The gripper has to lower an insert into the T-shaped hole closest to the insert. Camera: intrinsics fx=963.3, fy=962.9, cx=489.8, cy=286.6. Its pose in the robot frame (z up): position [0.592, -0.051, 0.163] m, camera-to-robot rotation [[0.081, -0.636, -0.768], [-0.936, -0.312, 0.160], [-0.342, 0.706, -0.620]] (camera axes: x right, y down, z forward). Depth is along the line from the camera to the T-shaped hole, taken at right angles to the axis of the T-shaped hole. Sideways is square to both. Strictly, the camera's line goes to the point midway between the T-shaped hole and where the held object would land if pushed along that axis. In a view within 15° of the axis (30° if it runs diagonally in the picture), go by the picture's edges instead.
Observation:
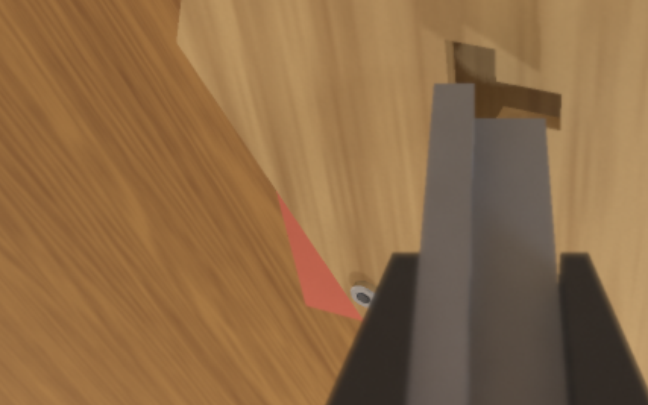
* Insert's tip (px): [490, 131]
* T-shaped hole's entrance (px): [503, 101]
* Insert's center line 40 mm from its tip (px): [490, 339]
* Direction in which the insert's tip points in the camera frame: [0.00, -0.67, 0.74]
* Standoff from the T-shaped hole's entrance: 7 mm
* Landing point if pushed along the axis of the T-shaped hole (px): [508, 99]

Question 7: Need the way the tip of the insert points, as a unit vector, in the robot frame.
[-0.14, 0.33, -0.93]

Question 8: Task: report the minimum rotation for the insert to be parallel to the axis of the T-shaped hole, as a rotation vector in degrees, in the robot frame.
[-19, -8, 0]

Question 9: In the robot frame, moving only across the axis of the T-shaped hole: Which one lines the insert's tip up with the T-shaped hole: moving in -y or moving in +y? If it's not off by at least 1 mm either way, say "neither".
neither

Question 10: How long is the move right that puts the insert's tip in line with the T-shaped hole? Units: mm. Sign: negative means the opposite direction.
0

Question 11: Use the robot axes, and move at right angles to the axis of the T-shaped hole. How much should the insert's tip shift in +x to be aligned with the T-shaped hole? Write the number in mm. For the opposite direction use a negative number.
0

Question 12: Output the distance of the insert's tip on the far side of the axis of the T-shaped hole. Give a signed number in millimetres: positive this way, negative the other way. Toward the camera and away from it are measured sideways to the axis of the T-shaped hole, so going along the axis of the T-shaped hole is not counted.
-1

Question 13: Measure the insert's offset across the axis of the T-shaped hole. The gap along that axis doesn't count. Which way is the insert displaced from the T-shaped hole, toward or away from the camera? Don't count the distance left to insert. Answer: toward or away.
toward

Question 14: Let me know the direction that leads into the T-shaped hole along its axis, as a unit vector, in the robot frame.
[0.00, 0.00, -1.00]

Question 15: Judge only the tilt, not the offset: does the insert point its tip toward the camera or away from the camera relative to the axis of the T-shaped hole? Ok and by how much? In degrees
Away, 14°

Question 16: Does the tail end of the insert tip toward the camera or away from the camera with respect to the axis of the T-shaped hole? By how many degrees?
Toward, 14°

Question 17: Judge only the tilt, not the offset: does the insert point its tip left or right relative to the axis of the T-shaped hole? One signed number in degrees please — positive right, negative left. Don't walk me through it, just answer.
-16

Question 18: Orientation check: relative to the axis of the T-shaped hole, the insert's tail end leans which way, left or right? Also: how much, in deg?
Right, 16°
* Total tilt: 21°
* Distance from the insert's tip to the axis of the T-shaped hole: 1 mm
